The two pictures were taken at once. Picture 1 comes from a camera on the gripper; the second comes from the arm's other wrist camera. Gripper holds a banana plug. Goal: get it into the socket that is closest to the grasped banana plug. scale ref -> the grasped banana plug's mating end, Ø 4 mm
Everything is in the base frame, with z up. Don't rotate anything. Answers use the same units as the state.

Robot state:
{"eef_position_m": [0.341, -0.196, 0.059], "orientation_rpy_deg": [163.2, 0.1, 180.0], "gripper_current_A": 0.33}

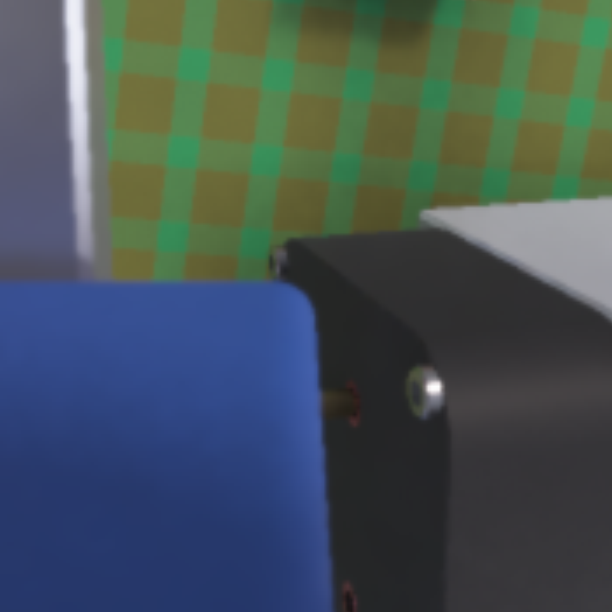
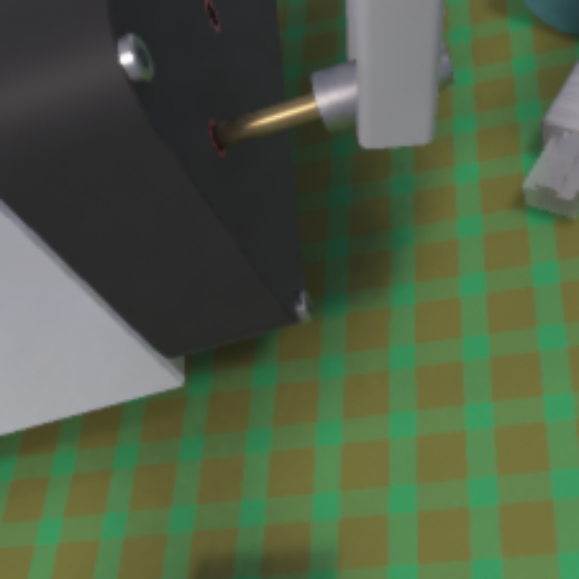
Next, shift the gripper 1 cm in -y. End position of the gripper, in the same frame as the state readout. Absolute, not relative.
[0.341, -0.206, 0.059]
